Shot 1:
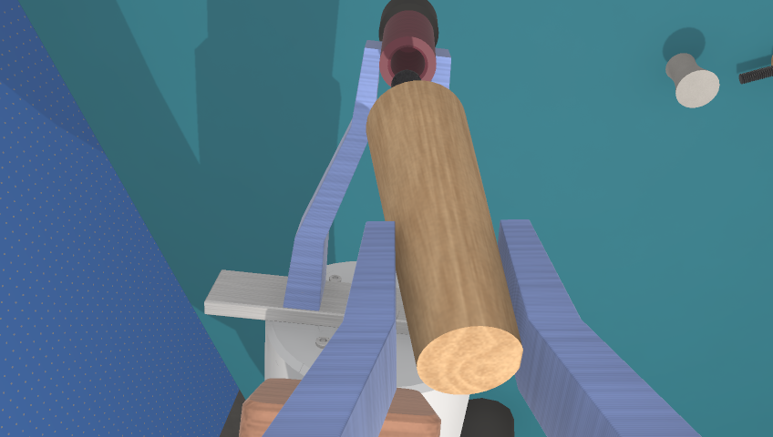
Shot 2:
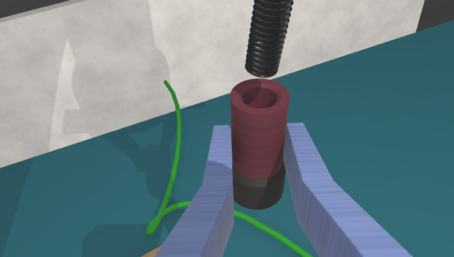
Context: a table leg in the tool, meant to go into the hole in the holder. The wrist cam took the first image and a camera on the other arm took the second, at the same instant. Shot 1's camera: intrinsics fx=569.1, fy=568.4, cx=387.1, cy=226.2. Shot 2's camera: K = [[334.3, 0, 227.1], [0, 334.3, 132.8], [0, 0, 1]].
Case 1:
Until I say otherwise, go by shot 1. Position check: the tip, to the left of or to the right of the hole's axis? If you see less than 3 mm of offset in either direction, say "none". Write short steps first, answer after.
Tip at x=406, y=83, hole at x=407, y=65
Gap along the axis ≈ 8.9 mm
Pushed straight in, it lands at x=406, y=71
Its miss has a component of 1.0 px to the left
Scale that way ≈ 3.74 px/mm
Offset = 1.0 / 3.74 = 0.3 mm
Answer: none
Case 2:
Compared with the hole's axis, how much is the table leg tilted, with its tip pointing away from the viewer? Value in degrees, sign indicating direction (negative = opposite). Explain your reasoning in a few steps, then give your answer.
If it were straight, the table leg would be seen about 22° from end-on
It's seen about 25° from end-on
Its back end leans 25 - 22 = 3° away from the viewer, so its tip points toward the viewer
Answer: -3
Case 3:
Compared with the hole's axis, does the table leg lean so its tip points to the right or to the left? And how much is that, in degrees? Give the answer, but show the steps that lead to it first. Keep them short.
Tip at x=406, y=83
50 mm back along its center line: x=432, y=196
If it were straight, that would be at x=402, y=187
The difference has a component of 29.7 px to the right
At about 5.39 px/mm, that's 29.7 / 5.39 = 5.5 mm
Its back end leans asin(5.5 / 50) = 6° that way, so its tip points to the left
Answer: 6° left
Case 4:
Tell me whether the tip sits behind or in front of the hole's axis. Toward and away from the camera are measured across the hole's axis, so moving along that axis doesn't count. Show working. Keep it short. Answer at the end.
Shot 1: tip at x=406, y=83, hole at x=407, y=65
Shot 2: tip at x=261, y=68, hole at x=259, y=95
Let g be the gap along the axis, d the offset away from shot 1's camera, and s the offset to the right in shot 1
s ≈ -0.3 mm
In shot 1 it looks 4.6 mm out along the axis: 0.34 g + 0.94 d = 4.6
In shot 2 it looks 6.2 mm out along the axis: 0.8 g - 0.58 d + 0.12 s = 6.2
Solving: g = 9.0 mm, d = 1.6 mm
Answer: Behind
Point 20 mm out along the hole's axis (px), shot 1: x=406, y=95
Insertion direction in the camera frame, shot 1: [0.04, -0.59, 0.81]
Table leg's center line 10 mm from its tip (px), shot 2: x=268, y=28
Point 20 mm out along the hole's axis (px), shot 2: x=263, y=19
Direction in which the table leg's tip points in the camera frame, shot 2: [-0.08, 0.71, 0.70]
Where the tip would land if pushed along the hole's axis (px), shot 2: x=259, y=99
